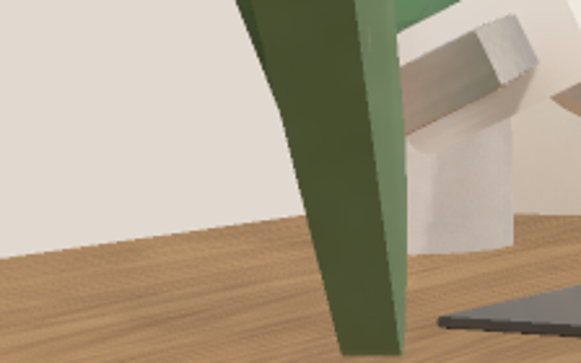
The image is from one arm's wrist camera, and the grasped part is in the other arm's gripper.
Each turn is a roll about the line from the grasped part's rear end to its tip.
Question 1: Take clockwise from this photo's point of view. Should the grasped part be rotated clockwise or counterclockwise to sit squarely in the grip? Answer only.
Clockwise
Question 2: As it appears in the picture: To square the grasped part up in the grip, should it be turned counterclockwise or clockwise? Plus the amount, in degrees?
Clockwise, 18 deg
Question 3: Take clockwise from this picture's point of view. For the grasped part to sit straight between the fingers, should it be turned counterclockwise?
No
